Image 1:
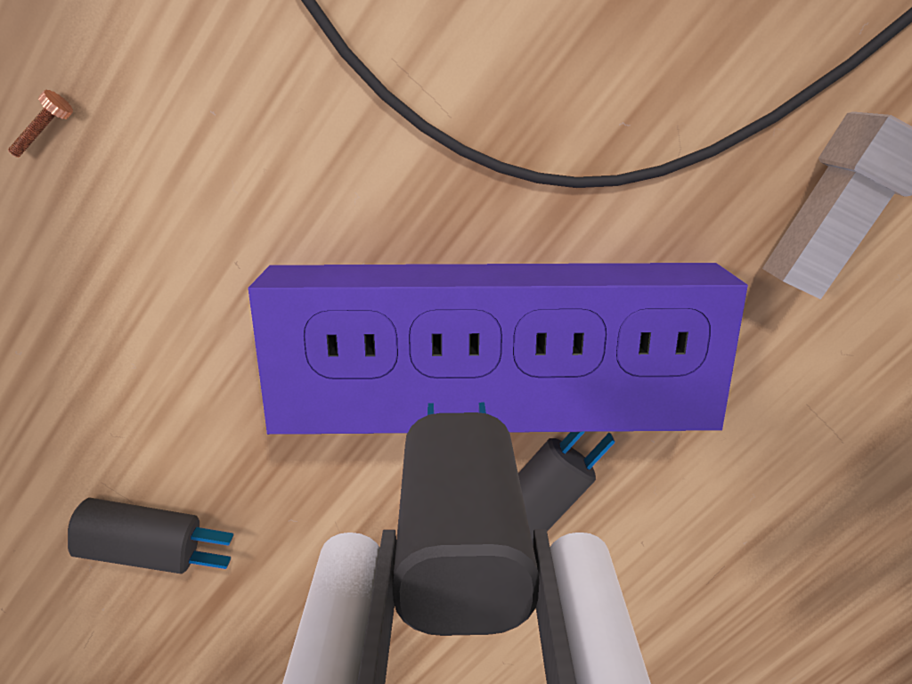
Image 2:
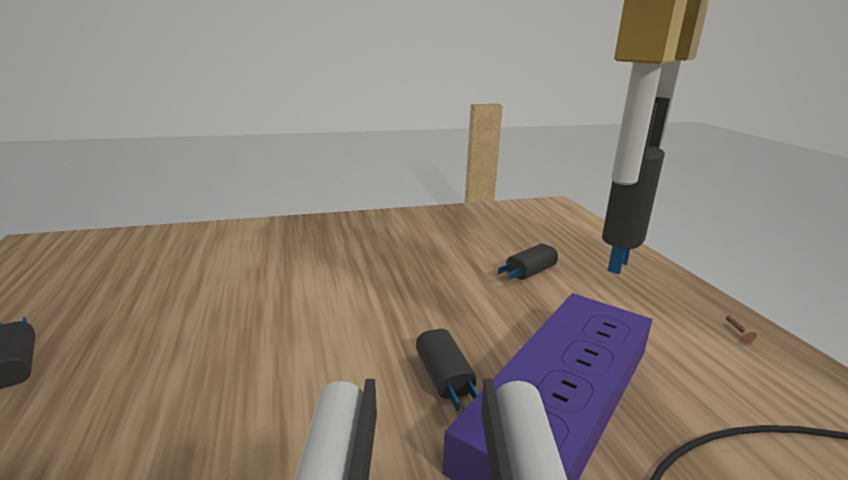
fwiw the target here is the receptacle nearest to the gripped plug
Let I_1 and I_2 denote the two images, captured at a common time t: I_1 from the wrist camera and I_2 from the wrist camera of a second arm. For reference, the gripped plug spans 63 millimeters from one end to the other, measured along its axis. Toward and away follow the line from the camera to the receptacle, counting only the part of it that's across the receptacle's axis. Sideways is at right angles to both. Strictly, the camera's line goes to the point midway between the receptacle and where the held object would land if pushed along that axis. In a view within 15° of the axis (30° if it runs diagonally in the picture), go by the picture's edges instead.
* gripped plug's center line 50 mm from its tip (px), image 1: [463, 544]
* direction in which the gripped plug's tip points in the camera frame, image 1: [-0.03, -0.38, 0.92]
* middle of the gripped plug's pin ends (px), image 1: [456, 413]
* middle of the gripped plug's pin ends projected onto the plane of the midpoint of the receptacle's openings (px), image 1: [454, 328]
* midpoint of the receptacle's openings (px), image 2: [587, 357]
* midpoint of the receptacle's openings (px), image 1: [455, 344]
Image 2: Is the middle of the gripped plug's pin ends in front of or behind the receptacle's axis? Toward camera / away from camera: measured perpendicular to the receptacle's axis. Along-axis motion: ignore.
in front
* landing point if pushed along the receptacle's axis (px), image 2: [598, 360]
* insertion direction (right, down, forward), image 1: [-0.01, -0.38, 0.92]
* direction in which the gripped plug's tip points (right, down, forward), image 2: [-0.02, 0.91, 0.42]
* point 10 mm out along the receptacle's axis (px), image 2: [590, 342]
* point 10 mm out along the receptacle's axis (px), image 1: [455, 356]
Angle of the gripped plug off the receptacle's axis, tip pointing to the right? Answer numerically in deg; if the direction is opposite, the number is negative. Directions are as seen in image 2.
0
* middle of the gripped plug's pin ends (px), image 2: [617, 268]
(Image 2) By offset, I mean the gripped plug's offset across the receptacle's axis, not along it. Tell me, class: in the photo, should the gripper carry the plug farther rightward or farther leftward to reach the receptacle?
It should carry it farther leftward.
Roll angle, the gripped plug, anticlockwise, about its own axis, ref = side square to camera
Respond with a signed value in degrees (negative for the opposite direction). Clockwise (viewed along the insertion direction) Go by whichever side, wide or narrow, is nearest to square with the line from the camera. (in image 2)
-12
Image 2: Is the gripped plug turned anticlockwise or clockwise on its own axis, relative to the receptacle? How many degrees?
0 deg
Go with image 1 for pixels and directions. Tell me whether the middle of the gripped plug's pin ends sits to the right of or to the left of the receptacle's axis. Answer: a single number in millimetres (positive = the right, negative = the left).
-0.3
